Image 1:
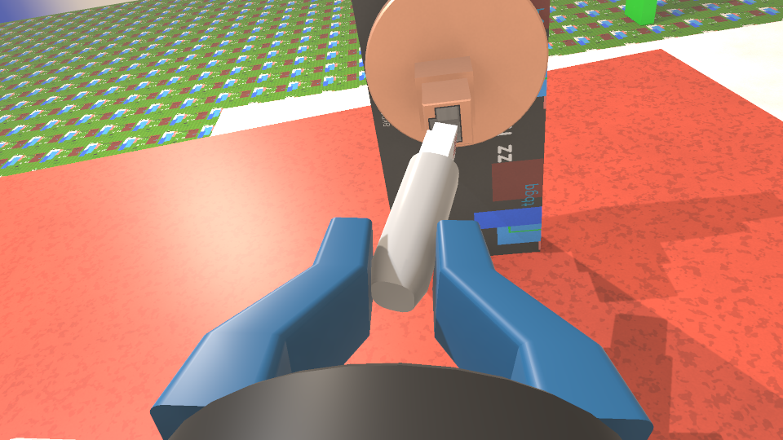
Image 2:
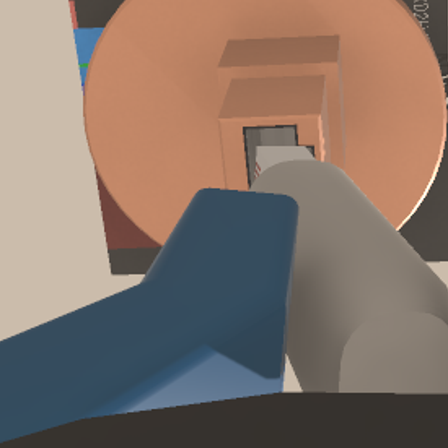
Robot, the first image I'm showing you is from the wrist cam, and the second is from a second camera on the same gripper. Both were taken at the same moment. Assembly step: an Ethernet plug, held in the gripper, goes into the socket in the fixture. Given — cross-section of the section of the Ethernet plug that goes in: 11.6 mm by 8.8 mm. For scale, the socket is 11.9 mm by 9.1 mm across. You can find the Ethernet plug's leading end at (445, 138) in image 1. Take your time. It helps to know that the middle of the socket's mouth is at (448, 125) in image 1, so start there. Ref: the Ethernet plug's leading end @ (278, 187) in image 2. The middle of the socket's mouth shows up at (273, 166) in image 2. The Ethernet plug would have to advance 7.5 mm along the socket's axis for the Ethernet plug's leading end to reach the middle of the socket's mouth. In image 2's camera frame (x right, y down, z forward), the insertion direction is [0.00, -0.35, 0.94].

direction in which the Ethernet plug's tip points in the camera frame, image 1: [0.27, -0.73, 0.62]
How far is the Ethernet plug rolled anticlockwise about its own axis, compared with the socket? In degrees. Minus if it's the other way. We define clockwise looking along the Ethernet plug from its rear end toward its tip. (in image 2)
-9
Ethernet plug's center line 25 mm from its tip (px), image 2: (317, 249)
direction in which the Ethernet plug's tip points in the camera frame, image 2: [-0.26, -0.17, 0.95]
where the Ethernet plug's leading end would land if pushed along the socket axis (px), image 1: (444, 126)
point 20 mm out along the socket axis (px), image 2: (259, 236)
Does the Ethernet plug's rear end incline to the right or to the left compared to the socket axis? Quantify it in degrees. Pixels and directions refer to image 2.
13° right
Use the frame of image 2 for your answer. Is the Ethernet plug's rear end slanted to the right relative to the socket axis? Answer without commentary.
yes
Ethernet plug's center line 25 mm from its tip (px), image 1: (425, 198)
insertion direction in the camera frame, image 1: [0.03, -0.62, 0.79]
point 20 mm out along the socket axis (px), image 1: (452, 159)
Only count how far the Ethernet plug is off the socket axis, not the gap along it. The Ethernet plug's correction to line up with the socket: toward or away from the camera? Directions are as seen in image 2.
Away
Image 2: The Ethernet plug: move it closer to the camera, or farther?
Farther
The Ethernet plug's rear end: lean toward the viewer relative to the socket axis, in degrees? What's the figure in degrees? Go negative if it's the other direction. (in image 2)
13
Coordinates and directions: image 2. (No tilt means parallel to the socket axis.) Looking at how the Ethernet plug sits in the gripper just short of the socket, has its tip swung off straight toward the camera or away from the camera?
Its tip has swung 13° away from the camera.
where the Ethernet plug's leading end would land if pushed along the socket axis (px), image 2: (282, 163)
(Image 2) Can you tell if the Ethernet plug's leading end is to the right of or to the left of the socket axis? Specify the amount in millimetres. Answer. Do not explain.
1.2 mm right
